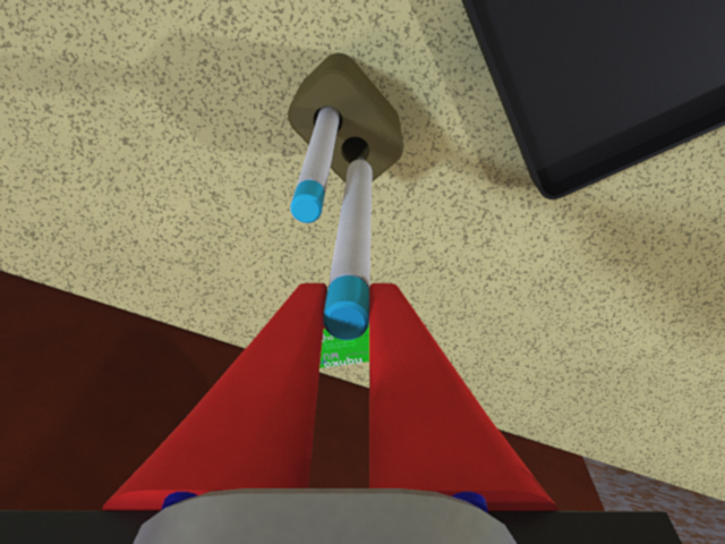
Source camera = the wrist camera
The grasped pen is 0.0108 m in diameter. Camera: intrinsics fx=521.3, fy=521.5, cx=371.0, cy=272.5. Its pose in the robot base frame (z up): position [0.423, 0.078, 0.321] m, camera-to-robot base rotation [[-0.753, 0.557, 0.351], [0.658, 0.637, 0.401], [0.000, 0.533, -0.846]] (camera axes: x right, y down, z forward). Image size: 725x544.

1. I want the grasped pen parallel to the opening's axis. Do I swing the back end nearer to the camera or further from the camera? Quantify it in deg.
5 degrees further

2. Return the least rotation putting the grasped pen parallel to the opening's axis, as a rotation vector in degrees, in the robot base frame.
[-4, 3, 0]

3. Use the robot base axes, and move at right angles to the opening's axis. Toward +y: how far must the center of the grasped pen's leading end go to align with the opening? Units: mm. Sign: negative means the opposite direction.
1.4

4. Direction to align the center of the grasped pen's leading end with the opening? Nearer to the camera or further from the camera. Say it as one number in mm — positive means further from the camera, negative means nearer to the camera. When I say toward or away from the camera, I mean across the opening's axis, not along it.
5.2

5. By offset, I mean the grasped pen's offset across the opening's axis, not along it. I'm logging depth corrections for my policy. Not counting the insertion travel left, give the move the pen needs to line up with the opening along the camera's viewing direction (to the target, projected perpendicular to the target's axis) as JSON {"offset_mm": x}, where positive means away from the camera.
{"offset_mm": 5.2}

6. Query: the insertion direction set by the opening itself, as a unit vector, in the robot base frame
[0.00, 0.00, -1.00]

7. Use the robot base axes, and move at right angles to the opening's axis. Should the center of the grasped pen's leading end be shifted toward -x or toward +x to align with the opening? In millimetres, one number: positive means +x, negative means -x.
5.9

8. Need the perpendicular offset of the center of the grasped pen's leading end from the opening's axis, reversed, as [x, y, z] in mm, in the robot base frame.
[5.9, 1.4, 0.0]
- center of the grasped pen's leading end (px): (361, 156)
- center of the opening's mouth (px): (355, 150)
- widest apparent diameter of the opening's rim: 29 px
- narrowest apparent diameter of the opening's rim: 28 px
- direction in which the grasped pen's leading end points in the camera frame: [0.01, -0.46, 0.89]
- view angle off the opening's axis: 19 degrees
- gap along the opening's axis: 23.4 mm
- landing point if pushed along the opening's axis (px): (361, 141)
